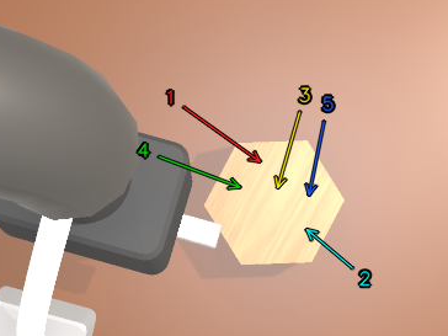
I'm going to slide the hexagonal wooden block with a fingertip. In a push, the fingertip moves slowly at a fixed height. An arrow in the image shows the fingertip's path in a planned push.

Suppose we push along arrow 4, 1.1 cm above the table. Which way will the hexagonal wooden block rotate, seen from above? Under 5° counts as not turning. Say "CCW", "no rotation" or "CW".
no rotation
